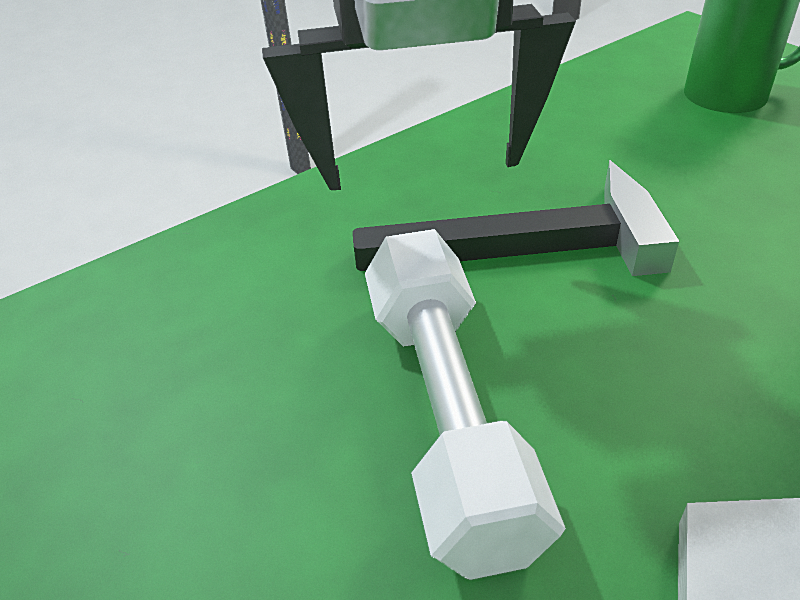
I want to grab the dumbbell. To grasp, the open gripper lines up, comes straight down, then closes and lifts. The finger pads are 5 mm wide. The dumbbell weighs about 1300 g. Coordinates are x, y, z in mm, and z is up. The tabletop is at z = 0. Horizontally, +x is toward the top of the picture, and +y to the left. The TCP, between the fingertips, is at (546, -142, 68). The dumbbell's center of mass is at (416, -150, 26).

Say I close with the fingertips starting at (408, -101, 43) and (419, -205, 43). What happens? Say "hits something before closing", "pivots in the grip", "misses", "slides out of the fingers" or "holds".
misses
